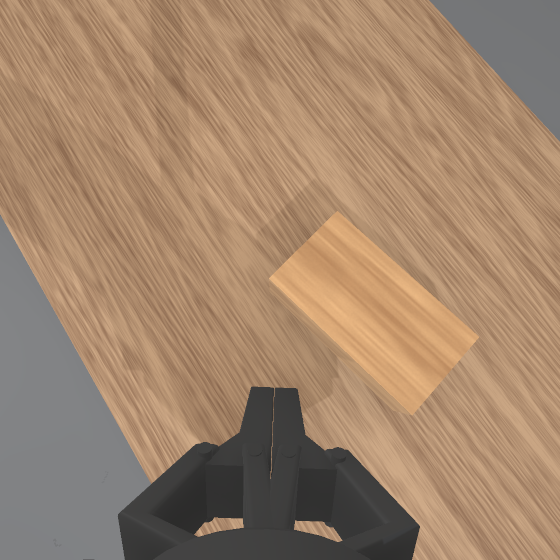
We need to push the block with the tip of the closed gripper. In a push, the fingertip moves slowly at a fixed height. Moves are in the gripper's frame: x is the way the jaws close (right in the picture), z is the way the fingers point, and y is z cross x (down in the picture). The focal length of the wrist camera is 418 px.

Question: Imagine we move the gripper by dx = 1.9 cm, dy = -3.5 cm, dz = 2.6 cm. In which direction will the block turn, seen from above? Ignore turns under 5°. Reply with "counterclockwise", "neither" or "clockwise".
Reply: clockwise

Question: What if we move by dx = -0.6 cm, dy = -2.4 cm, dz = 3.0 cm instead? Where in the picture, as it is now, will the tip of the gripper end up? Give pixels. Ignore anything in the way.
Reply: [262, 318]

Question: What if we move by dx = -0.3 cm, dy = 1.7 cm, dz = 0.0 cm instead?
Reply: [265, 444]
